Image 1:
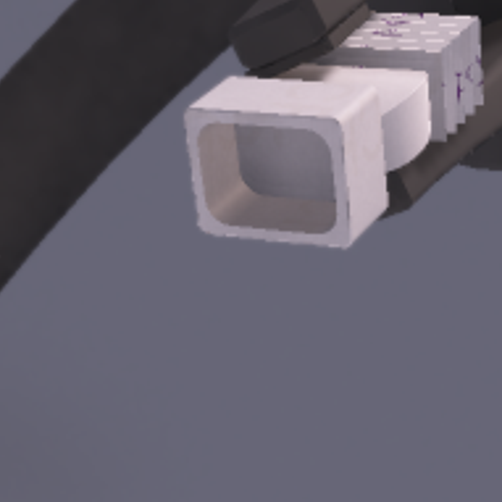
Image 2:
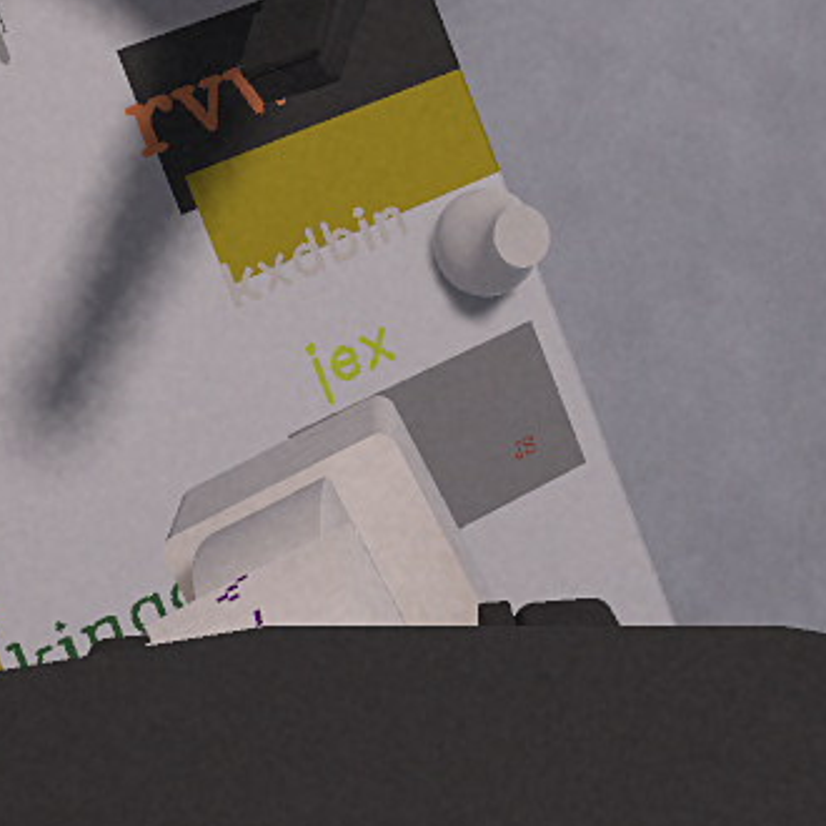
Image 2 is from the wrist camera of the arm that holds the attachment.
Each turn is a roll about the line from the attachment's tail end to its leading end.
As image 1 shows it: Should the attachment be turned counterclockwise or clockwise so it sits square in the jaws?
counterclockwise
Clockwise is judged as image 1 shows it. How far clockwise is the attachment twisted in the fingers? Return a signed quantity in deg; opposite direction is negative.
23
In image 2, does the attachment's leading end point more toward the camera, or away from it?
away
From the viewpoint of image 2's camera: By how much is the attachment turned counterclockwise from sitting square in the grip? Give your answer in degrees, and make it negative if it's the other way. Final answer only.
23
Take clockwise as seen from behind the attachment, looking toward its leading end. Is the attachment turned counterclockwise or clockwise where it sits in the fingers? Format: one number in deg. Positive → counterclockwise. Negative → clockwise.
23
